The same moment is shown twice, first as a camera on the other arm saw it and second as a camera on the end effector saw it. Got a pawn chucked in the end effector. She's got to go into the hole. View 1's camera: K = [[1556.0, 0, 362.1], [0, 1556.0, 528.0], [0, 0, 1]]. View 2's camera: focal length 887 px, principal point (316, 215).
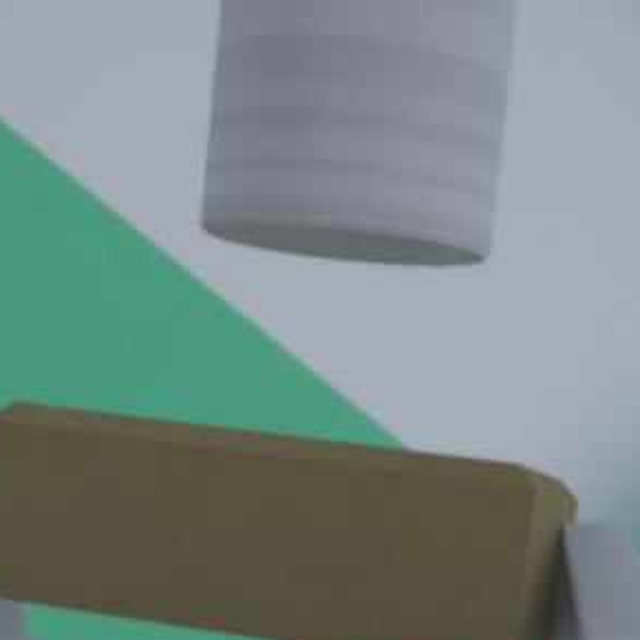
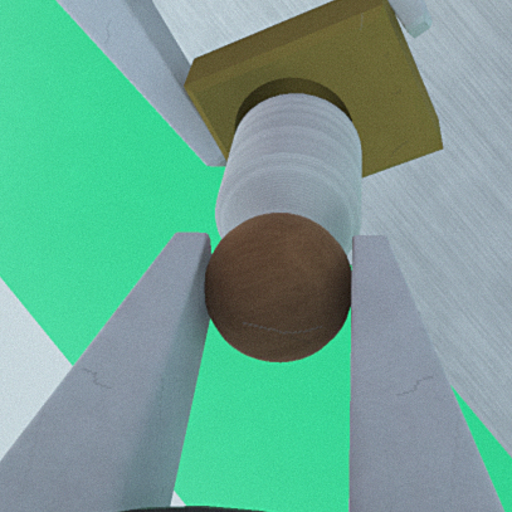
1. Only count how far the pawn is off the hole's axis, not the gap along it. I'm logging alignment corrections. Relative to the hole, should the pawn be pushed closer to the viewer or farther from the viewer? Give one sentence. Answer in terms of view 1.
It should be pushed farther from the viewer.
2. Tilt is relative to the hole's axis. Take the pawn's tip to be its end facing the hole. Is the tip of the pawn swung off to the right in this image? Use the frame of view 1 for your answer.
Yes.
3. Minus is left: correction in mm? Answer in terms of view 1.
4.7 mm
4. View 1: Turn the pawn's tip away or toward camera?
toward
